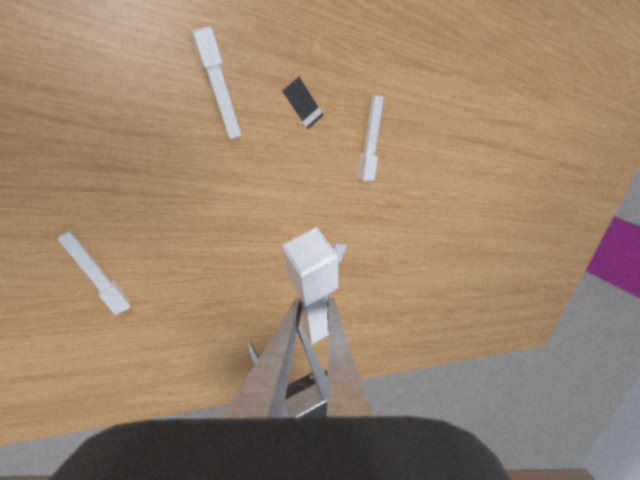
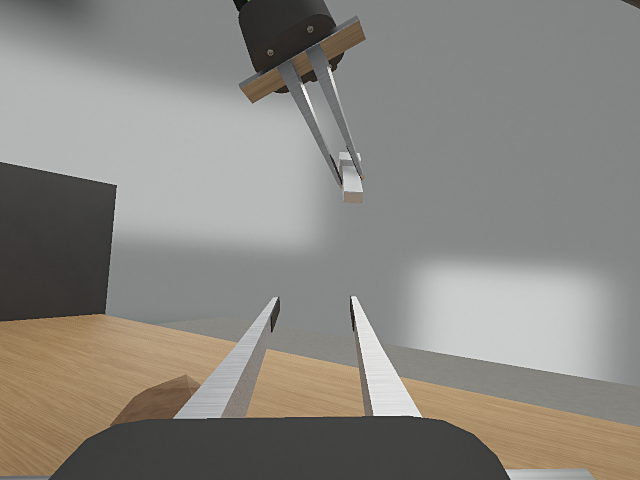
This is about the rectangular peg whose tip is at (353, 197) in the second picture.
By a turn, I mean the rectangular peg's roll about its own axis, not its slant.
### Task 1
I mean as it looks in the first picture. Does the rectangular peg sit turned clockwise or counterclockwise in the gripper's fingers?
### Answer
counterclockwise
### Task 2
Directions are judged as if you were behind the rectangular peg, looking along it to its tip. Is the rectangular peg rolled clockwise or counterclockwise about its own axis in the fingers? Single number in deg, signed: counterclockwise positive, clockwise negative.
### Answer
31
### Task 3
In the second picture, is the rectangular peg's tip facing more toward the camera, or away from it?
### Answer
toward
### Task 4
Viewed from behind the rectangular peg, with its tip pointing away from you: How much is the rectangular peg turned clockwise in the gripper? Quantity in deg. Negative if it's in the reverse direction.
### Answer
-31
